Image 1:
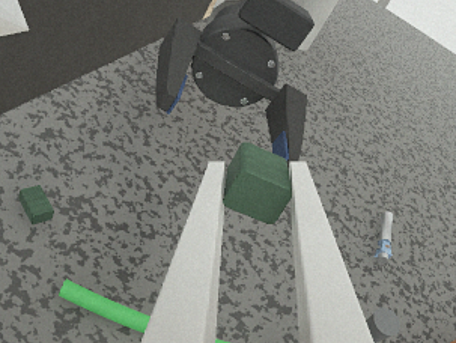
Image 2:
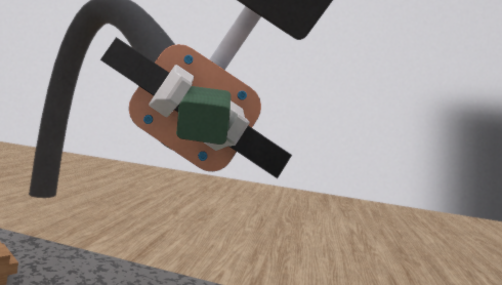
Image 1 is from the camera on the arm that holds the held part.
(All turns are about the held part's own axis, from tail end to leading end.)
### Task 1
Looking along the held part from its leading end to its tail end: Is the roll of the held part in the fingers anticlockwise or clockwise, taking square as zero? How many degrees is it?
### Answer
26.9° anticlockwise
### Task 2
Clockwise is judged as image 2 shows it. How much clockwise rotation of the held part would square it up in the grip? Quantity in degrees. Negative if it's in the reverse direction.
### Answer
26.9
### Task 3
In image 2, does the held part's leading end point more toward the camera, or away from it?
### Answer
Toward
